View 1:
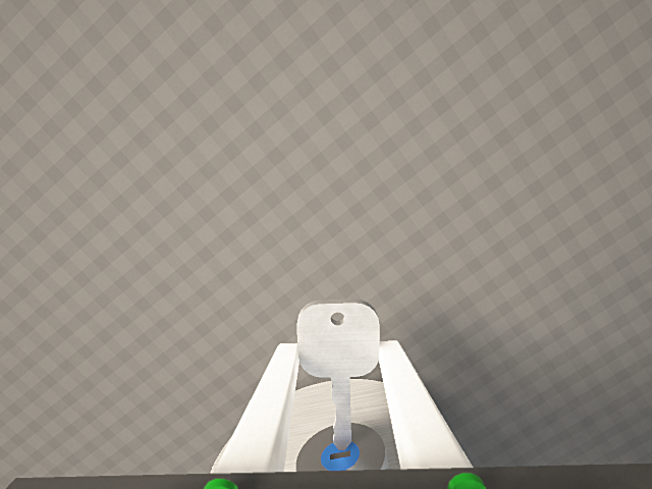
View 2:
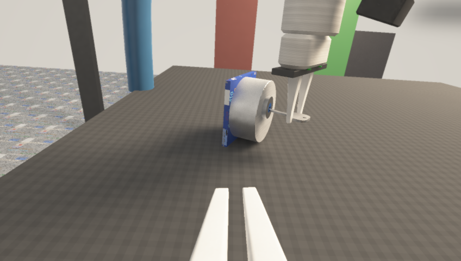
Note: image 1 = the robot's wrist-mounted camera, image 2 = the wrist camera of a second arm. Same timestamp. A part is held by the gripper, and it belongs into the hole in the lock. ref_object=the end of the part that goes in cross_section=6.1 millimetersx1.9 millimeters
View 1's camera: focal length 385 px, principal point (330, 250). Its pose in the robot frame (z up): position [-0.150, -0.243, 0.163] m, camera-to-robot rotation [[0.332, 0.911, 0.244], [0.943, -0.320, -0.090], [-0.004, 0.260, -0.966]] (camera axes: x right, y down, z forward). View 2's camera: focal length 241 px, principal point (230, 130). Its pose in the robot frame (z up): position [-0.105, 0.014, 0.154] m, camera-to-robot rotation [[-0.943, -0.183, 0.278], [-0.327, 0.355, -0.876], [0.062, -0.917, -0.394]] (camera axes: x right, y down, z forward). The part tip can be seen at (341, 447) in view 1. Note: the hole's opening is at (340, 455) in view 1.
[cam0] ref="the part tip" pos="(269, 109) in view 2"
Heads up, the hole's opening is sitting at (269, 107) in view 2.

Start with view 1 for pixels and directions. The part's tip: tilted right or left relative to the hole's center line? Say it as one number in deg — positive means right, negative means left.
-10
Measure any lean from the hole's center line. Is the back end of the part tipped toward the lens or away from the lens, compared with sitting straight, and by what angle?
Toward the lens, 2°
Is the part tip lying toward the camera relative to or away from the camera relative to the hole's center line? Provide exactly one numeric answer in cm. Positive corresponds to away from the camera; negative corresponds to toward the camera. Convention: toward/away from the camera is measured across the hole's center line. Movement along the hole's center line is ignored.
0.24
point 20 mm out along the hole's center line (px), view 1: (325, 399)
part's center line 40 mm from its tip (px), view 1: (338, 331)
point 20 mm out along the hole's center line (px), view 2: (285, 110)
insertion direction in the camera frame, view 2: [-0.90, -0.22, 0.38]
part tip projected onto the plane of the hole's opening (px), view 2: (269, 109)
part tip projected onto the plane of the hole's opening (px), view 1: (341, 448)
